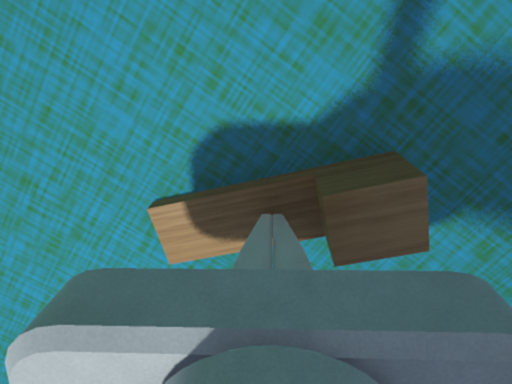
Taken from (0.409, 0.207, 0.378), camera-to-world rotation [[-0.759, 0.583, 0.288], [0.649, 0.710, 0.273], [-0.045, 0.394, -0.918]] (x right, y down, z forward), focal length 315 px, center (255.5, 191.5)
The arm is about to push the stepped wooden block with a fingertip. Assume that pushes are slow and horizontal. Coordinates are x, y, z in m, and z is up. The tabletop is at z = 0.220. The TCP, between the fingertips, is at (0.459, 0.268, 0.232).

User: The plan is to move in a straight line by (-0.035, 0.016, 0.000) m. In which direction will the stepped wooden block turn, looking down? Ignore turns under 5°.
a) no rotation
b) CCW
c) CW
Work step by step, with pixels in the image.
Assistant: The push goes from (272, 219) to (345, 202).
In the image, it goes mostly right.
The center of mass is at (315, 211).
The push's line passes through the center of mass.
Pushing right, through the center of mass, slides it with almost no turn.
Answer: a
